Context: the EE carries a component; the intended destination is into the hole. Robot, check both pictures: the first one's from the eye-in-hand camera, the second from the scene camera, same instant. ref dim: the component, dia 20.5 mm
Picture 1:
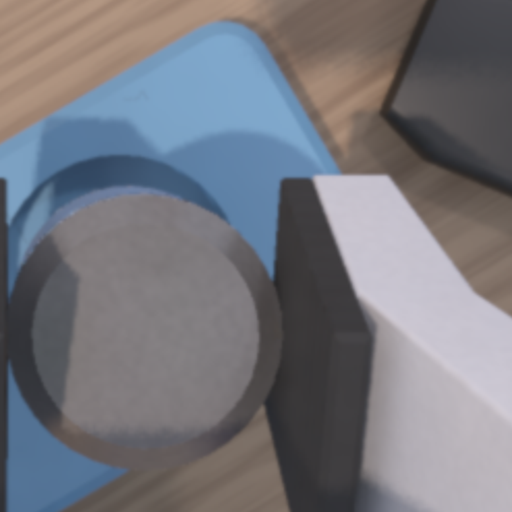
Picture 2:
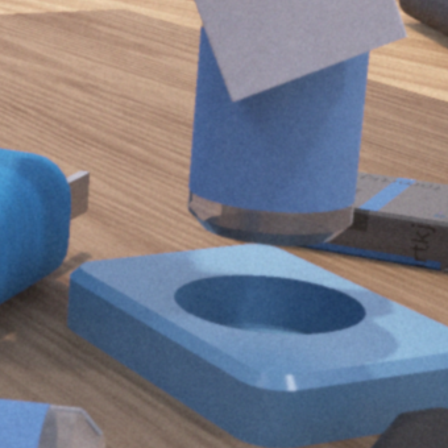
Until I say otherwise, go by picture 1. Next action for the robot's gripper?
It's lined up and straight, so slide it straight in.
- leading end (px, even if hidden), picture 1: (127,296)
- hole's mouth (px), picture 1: (119,276)
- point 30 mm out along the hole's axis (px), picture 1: (142,308)
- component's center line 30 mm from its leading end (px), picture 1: (144,333)
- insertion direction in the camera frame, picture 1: [0.00, 0.00, 1.00]
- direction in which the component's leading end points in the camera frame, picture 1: [0.02, 0.00, 1.00]
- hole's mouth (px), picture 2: (269,303)
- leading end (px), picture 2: (267,228)
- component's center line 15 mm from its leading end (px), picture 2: (278,112)
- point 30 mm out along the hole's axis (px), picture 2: (289,71)
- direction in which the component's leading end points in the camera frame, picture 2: [-0.04, 0.97, 0.25]
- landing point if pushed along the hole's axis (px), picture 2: (261,302)
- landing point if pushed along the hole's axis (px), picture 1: (120,286)
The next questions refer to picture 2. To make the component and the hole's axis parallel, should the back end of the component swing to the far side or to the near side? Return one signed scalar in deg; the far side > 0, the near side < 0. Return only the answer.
-1
